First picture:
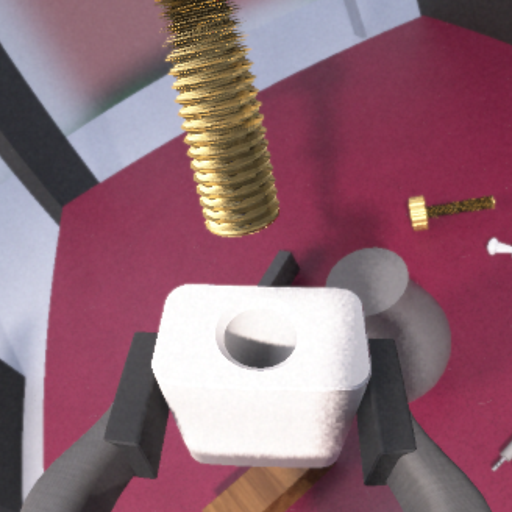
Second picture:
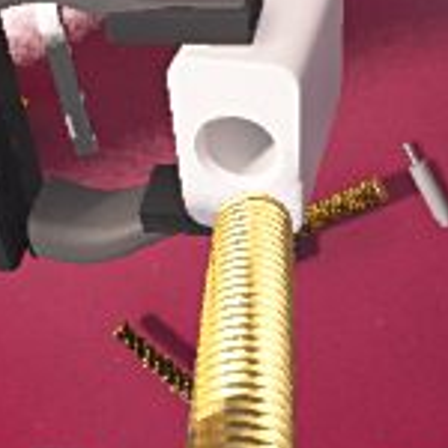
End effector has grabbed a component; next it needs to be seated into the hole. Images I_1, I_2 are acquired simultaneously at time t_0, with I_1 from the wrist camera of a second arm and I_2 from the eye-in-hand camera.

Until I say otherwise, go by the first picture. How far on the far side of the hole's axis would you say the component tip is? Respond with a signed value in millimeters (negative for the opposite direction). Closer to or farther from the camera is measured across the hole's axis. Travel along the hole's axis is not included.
+10
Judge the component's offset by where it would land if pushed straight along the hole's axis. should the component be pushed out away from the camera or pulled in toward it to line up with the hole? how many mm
pulled in toward the camera, 10 mm
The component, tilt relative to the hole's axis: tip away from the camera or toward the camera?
Toward
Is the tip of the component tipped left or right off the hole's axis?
Right
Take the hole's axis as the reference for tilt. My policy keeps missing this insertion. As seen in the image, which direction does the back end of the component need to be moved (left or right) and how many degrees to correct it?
Right, 9 degrees
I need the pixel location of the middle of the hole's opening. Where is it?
(260, 332)
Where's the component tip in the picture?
(243, 218)
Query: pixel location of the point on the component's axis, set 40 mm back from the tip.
(202, 23)
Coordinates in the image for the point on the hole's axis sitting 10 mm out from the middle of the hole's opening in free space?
(259, 305)
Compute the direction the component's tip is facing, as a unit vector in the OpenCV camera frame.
[0.16, 0.86, 0.49]
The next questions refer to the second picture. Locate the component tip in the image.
(253, 223)
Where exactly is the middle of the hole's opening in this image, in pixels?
(238, 152)
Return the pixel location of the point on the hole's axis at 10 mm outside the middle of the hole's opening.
(226, 181)
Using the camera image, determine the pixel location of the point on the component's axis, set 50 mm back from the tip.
(243, 404)
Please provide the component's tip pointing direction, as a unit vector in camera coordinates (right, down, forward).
[-0.01, -0.58, 0.82]
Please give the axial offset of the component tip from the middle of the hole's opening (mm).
26 mm
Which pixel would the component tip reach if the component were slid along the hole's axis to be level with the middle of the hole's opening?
(281, 145)
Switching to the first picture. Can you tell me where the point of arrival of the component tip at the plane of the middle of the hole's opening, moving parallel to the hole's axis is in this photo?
(247, 298)
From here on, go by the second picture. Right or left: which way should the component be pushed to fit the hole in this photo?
It should be pushed to the left.
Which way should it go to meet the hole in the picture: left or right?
Left
